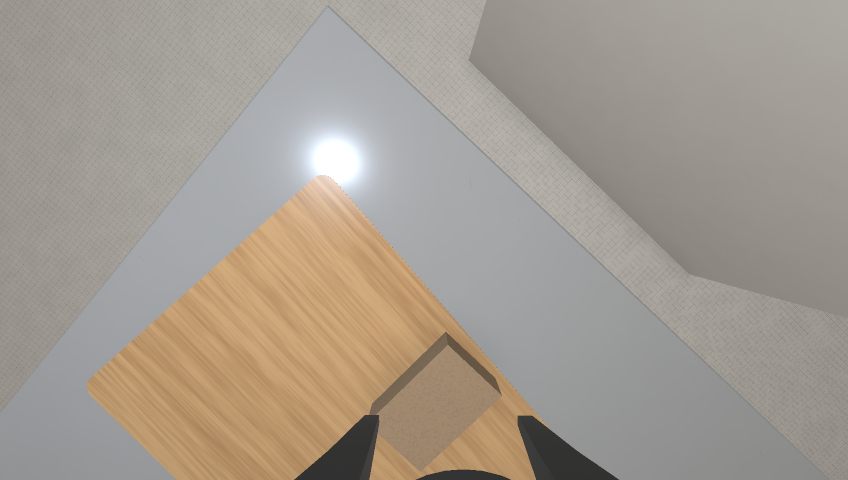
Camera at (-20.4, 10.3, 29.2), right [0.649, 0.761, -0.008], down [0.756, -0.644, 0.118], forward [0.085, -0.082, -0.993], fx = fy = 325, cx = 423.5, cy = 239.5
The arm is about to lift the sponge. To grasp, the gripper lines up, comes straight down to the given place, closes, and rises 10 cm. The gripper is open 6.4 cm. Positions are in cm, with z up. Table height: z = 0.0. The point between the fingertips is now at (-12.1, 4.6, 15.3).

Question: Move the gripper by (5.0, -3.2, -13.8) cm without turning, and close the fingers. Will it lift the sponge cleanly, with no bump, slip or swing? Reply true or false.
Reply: false

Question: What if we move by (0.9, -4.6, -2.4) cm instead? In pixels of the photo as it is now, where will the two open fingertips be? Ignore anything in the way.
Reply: (333, 450) and (449, 450)
